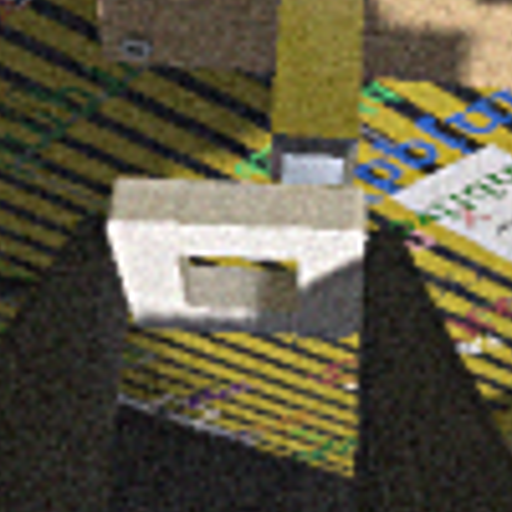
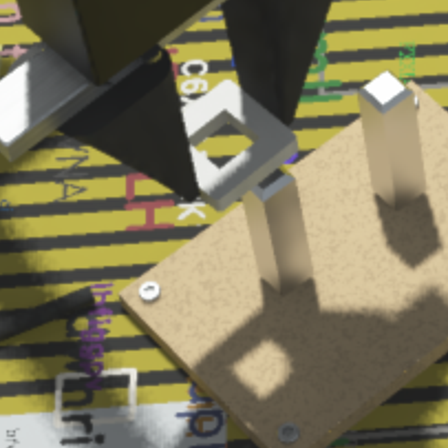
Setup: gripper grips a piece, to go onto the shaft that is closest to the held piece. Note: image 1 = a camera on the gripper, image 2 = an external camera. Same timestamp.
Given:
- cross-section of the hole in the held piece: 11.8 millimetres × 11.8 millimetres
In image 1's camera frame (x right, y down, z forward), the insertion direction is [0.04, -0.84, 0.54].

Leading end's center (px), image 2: (225, 152)
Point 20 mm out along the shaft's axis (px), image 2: (254, 120)
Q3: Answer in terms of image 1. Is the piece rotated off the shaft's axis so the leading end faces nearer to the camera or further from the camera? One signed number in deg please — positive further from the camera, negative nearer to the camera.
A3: 0
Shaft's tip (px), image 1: (312, 172)
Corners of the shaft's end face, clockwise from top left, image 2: (245, 173), (267, 157), (285, 174), (263, 190)
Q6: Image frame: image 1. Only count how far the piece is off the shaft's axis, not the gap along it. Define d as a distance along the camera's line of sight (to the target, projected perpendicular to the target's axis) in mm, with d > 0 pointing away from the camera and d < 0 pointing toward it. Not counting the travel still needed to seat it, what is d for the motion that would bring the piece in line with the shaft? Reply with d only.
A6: 3.7
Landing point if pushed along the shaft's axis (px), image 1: (250, 149)
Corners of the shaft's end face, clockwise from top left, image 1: (284, 154), (343, 158), (339, 189), (281, 185)
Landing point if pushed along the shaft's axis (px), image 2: (231, 181)
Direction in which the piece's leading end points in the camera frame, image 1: [0.04, -0.84, 0.54]
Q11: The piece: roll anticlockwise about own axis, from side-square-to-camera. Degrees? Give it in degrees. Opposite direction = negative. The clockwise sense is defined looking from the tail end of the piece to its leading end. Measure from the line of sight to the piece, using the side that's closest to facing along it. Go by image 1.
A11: 5
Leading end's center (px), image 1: (243, 240)
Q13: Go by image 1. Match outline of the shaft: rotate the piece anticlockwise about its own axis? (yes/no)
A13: No
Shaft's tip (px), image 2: (265, 173)
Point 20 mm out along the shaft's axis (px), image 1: (304, 341)
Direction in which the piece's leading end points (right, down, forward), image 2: [0.03, 0.62, 0.79]
